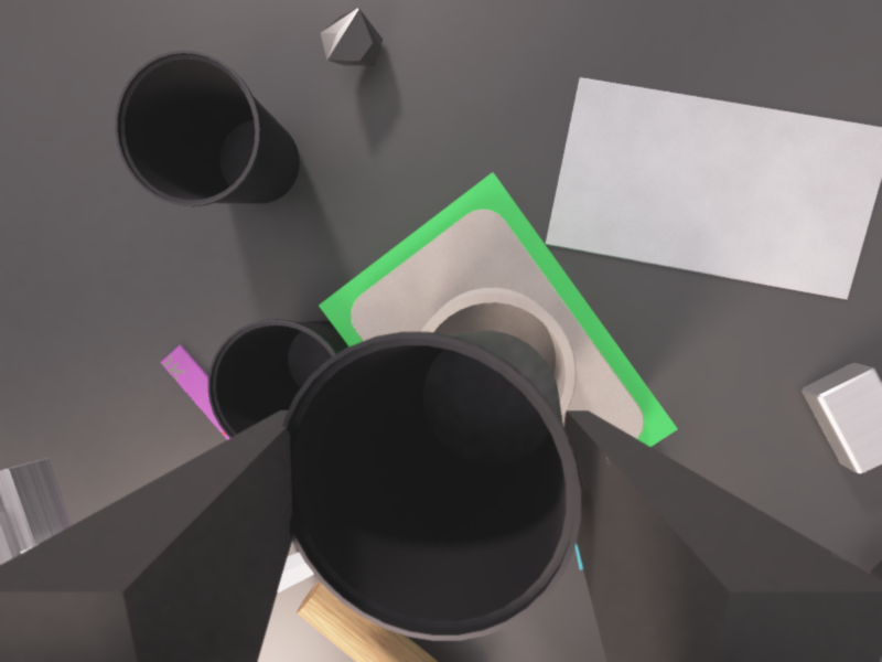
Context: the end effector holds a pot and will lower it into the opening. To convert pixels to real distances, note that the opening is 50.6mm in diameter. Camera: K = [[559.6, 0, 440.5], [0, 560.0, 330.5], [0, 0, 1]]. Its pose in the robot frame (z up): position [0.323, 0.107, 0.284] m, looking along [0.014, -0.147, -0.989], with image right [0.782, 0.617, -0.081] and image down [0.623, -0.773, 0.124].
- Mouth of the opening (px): (491, 375)
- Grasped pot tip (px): (488, 400)
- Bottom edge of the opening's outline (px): (491, 445)
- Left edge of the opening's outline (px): (419, 373)
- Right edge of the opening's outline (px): (565, 376)
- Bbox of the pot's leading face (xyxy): [421, 330, 559, 467]
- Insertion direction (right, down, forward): [0.08, -0.12, 0.99]
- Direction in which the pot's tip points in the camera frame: [0.27, -0.12, 0.96]

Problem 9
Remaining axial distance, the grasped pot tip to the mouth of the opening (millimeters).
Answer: Unclear when looking along the axis: probably 10 to 31 mm. A side view would help.
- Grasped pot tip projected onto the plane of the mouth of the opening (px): (487, 380)
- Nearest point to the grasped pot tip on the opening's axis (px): (492, 393)

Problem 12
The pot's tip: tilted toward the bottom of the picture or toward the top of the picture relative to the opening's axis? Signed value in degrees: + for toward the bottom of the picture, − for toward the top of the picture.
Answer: 0

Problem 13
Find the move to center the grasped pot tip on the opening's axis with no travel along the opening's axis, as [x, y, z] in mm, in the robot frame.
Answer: [-0.2, 2.5, 0.0]

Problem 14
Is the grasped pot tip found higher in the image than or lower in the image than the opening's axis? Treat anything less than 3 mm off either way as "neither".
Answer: neither

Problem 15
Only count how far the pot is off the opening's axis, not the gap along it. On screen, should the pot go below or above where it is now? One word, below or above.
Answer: above

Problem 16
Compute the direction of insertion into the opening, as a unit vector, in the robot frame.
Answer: [0.00, 0.00, -1.00]

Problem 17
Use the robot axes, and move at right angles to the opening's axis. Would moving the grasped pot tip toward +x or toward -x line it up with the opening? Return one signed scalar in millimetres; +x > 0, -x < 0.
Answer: -0.2

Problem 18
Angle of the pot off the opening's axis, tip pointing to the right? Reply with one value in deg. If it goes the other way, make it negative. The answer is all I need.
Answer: +11

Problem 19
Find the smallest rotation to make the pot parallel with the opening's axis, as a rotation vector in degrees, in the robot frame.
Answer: [-7, 8, 0]
